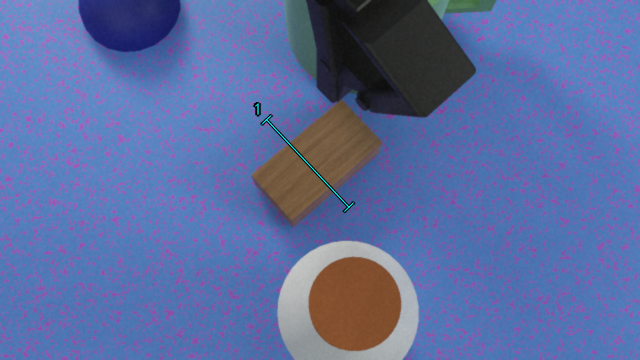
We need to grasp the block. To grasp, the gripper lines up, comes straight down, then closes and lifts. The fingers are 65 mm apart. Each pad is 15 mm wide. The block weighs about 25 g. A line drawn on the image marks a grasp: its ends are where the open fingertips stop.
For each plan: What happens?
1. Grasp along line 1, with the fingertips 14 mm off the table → It's held firmly, and lifts cleanly.
